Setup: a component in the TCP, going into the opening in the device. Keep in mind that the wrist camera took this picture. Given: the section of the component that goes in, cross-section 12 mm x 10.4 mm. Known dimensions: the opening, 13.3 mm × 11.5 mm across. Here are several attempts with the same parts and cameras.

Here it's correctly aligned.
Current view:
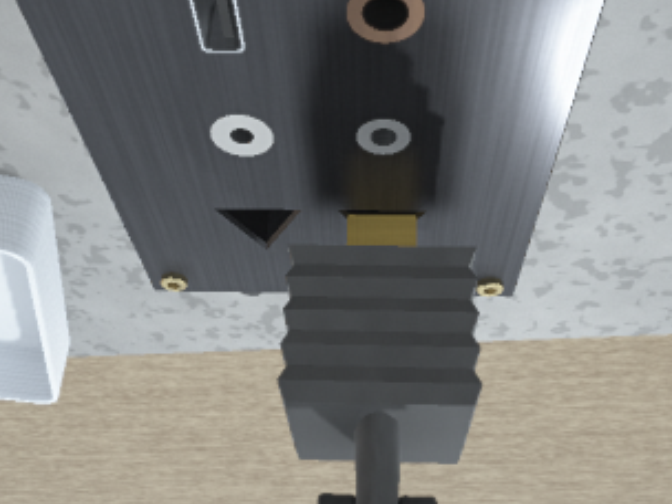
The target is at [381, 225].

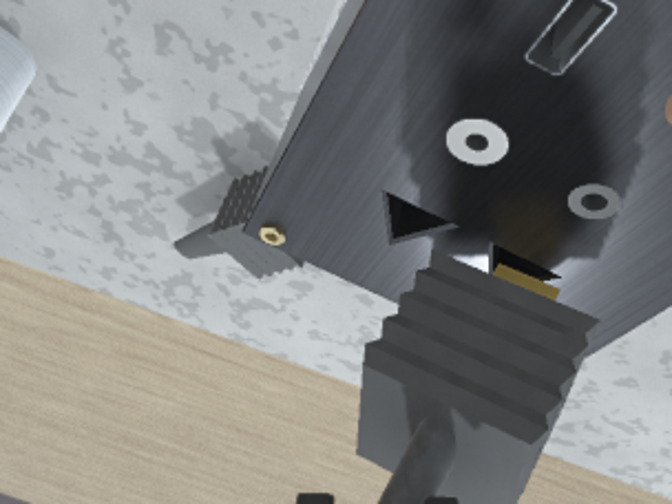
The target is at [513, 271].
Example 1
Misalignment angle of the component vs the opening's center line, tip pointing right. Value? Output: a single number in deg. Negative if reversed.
15
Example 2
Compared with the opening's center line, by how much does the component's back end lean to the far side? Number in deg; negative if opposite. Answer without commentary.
-7
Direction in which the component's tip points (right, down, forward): [0.50, -0.66, 0.56]

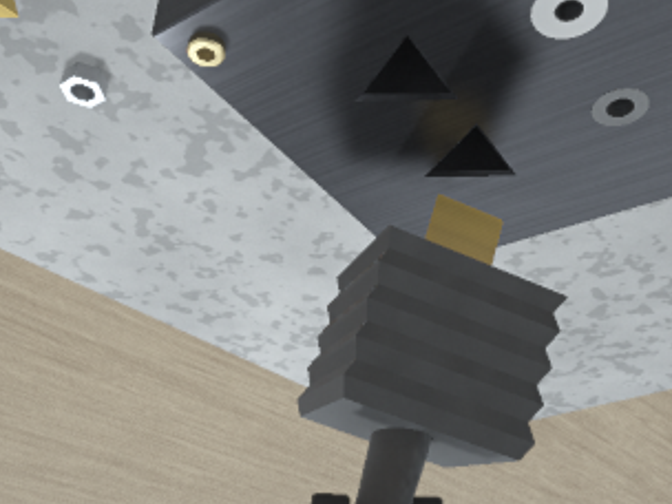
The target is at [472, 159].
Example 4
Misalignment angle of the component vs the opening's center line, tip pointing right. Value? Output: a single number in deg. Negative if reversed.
16
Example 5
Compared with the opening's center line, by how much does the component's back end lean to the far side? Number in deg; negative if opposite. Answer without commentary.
7
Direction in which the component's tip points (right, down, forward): [0.29, -0.91, 0.30]

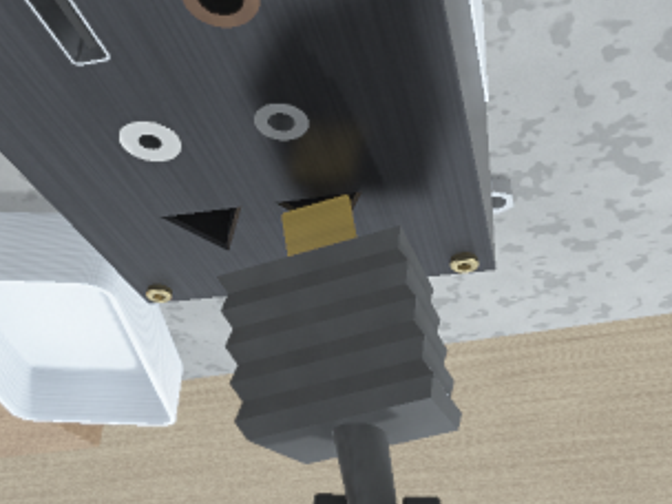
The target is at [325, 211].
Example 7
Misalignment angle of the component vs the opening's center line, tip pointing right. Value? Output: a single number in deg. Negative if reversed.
-12
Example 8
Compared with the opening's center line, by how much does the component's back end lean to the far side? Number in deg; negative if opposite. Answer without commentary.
7
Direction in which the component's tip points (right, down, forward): [-0.17, -0.92, 0.36]

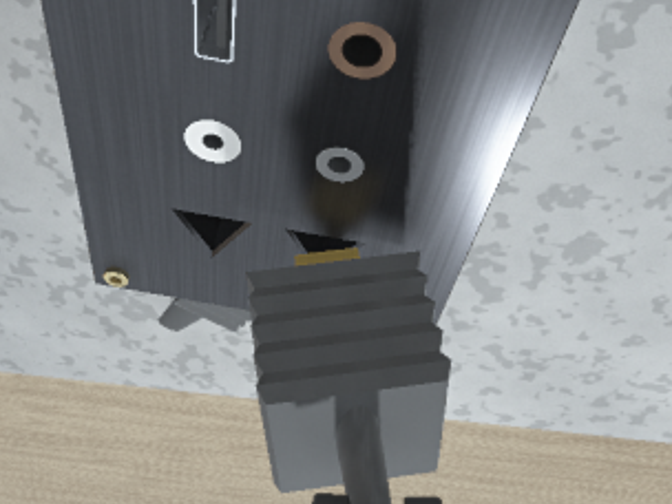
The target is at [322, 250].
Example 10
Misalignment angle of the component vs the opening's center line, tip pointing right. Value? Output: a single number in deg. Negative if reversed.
-14
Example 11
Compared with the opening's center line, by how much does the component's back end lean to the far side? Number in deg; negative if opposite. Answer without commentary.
-8
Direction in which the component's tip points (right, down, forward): [-0.14, -0.75, 0.65]

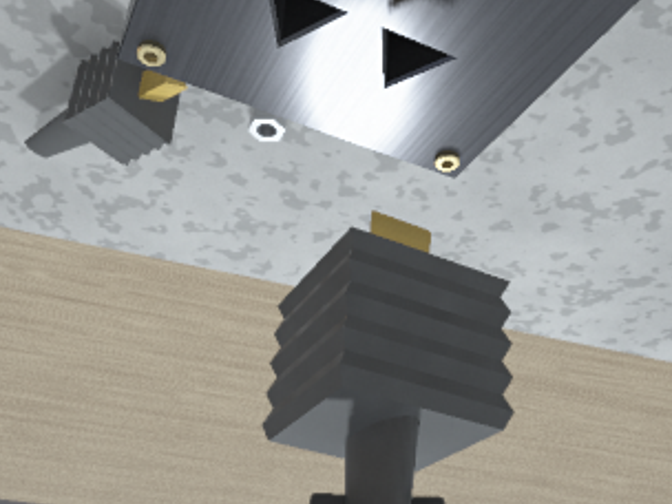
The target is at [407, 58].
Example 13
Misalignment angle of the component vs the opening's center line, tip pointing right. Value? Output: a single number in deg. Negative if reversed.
2
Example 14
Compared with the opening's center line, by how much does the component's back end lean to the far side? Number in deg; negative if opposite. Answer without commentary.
-1
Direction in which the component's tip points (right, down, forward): [0.08, -0.87, 0.49]

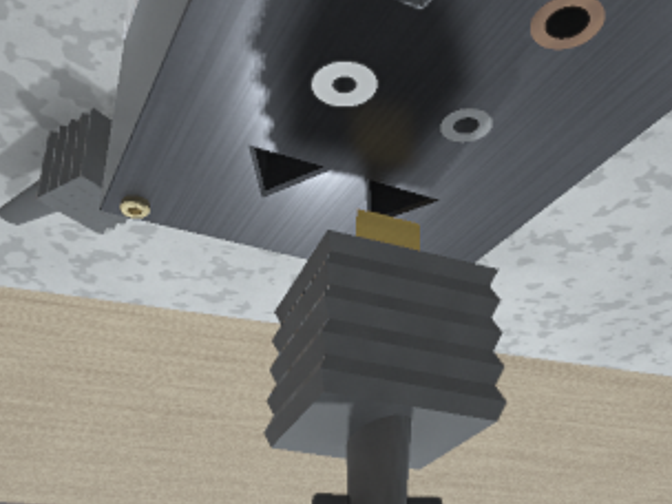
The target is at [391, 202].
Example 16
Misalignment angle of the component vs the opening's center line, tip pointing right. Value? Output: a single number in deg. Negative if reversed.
3
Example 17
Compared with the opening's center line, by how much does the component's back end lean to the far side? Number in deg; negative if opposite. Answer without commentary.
-1
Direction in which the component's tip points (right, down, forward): [0.04, -0.88, 0.48]

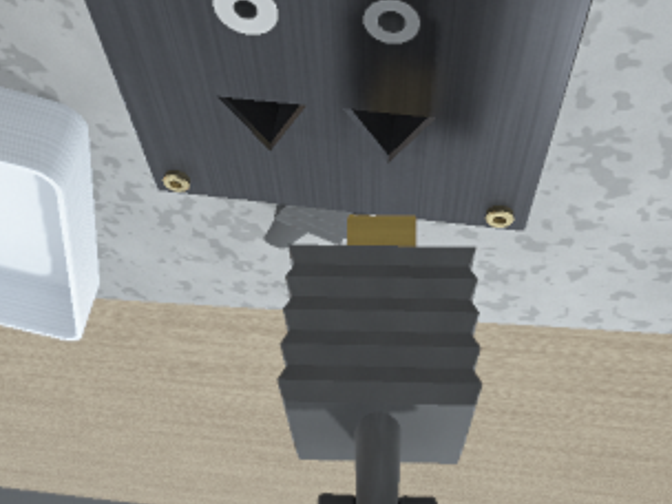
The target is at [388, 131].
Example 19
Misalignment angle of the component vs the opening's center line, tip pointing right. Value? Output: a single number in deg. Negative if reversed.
-7
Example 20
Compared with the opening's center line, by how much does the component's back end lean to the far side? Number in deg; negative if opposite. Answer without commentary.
-1
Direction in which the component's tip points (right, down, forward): [0.04, -0.88, 0.48]
